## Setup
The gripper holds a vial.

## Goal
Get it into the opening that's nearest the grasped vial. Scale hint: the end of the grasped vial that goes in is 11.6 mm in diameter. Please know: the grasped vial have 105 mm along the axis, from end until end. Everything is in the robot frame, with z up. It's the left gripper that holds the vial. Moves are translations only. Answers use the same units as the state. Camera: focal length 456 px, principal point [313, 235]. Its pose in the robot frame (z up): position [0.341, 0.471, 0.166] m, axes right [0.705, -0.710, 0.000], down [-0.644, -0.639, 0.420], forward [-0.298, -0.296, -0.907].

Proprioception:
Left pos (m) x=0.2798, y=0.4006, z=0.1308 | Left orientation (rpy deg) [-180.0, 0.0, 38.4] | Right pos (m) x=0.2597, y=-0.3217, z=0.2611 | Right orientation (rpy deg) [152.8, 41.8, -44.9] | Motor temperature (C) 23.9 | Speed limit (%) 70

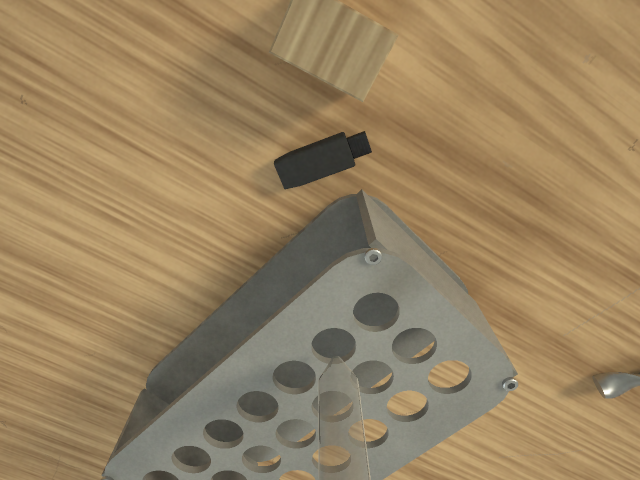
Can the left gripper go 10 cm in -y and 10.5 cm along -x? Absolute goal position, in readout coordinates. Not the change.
x=0.1748, y=0.3006, z=0.1308
